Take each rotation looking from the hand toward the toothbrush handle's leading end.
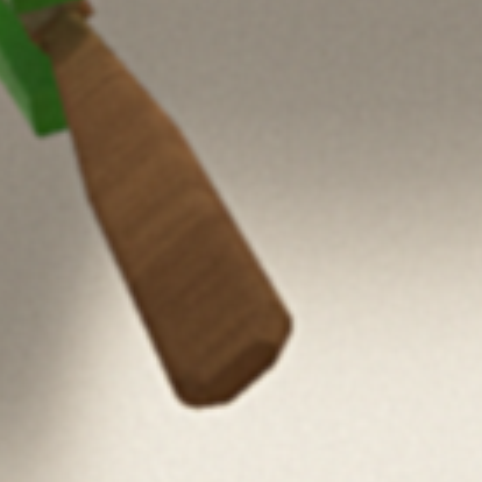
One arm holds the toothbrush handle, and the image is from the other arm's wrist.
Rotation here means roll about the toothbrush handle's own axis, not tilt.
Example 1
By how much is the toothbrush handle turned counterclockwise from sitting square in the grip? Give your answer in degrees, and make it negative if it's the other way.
-31
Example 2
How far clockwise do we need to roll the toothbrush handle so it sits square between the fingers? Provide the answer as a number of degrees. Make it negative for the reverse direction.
-31
